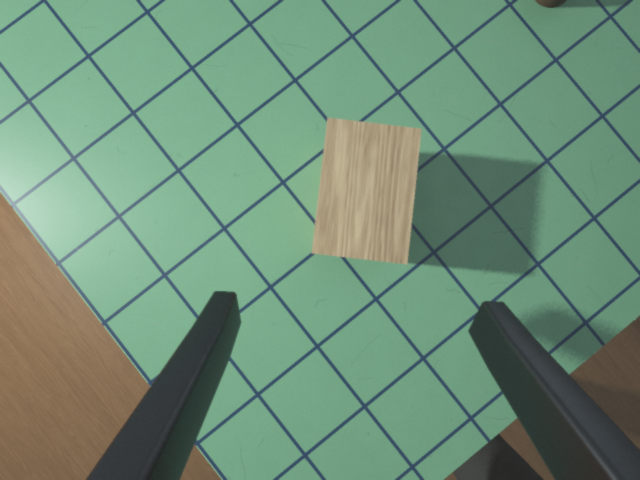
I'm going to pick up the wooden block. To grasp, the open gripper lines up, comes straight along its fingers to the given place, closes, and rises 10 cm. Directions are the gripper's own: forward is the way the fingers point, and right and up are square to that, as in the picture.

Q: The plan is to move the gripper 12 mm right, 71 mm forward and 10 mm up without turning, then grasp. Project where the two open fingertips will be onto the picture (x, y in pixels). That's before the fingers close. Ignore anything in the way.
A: (287, 208) and (446, 215)

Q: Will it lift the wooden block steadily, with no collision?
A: Yes.

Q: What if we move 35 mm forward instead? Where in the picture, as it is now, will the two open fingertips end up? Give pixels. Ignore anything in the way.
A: (256, 257) and (444, 264)

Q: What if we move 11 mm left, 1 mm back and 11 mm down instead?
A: (215, 326) and (441, 334)

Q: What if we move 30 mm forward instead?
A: (254, 263) and (447, 270)

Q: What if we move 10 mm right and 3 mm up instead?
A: (264, 304) and (502, 313)

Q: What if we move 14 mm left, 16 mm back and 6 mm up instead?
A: (185, 330) and (461, 340)

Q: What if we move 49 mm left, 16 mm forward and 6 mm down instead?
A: (143, 288) and (350, 295)

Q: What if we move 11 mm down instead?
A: (242, 326) and (466, 334)
